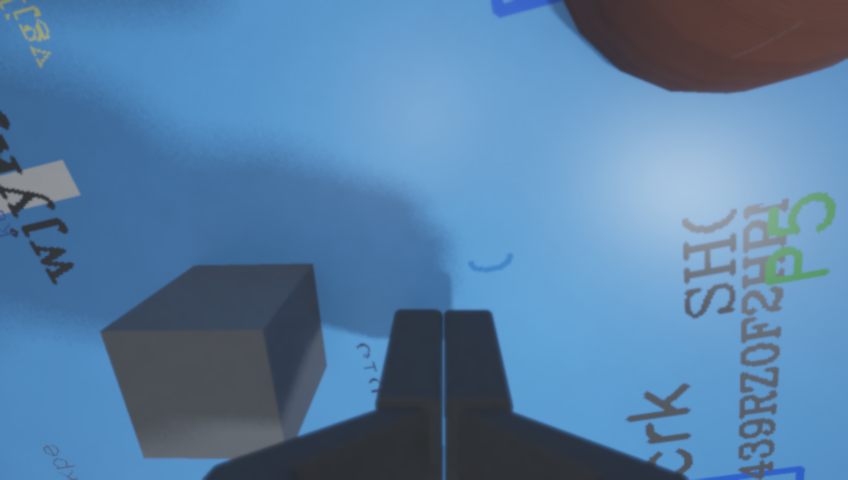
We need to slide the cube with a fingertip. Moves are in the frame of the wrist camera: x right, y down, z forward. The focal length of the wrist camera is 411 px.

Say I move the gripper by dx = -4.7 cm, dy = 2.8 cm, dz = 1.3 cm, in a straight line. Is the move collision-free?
No.

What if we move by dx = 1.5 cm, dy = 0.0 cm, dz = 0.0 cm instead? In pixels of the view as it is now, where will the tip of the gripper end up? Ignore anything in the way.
(513, 344)

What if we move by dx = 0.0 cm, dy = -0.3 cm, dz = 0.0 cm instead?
(443, 328)
